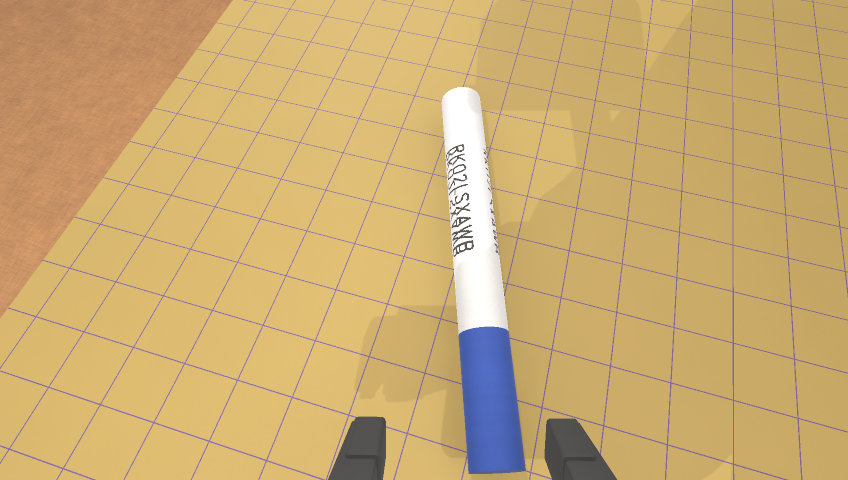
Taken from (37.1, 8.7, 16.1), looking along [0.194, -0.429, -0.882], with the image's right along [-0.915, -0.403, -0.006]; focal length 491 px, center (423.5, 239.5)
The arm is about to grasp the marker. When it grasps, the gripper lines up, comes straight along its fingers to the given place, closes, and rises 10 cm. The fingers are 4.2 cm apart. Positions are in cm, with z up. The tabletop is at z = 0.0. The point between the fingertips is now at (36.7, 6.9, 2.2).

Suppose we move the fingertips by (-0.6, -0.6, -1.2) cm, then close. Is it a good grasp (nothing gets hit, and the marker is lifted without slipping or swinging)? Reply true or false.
true

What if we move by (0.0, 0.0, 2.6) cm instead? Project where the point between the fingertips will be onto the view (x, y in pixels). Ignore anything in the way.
(473, 424)

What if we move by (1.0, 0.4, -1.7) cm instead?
(423, 442)
